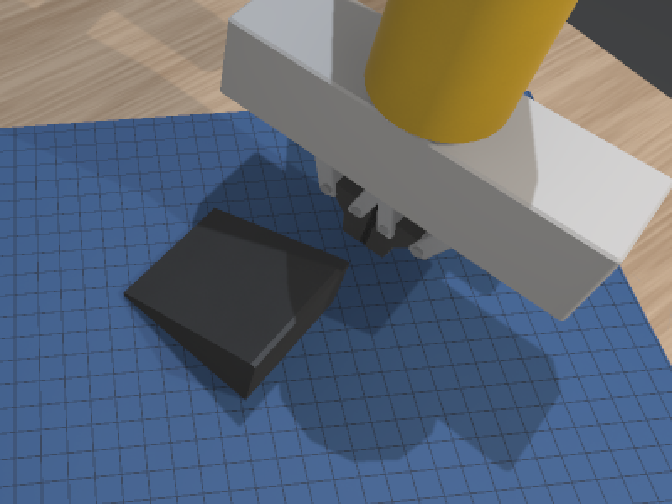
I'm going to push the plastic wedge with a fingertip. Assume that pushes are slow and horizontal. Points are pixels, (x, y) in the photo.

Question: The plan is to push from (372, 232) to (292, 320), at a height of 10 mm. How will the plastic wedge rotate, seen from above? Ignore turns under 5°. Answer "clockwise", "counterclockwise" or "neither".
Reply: clockwise
